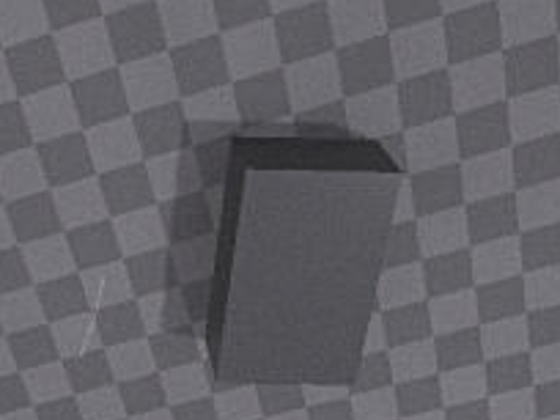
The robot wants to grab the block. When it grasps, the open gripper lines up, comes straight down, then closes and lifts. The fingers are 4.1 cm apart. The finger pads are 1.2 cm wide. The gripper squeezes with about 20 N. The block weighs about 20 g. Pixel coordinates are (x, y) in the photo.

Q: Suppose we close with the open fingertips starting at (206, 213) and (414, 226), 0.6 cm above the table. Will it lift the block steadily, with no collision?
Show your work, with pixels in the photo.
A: Way in: clear.
The fingers overlap it by 1.1 cm from their tips.
Width at the pads: 2.7 cm
Once gripped, the pads press on it head-on.
Weight: about 20 g
Center of mass: (294, 264), 0.9 cm horizontally from the middle of where it's gripped
The pads can hold that.
Answer: Yes.
